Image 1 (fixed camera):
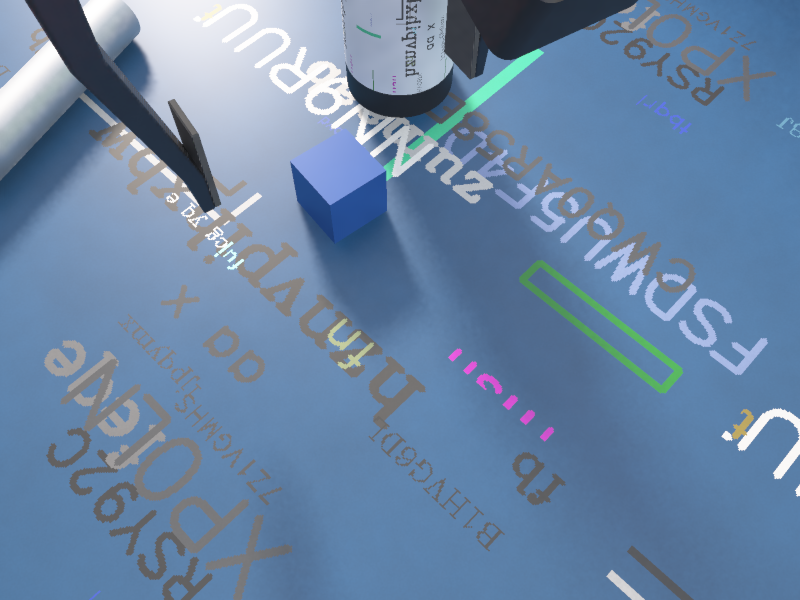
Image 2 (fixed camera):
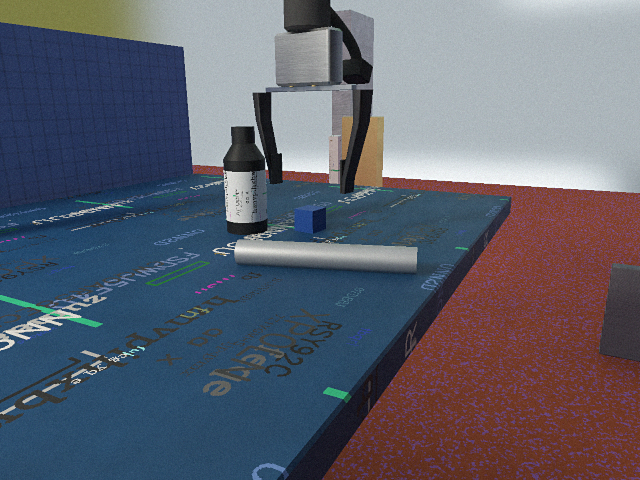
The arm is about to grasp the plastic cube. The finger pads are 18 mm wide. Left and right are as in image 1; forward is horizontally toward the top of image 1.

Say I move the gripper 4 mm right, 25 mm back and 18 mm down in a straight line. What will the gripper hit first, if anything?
Nothing
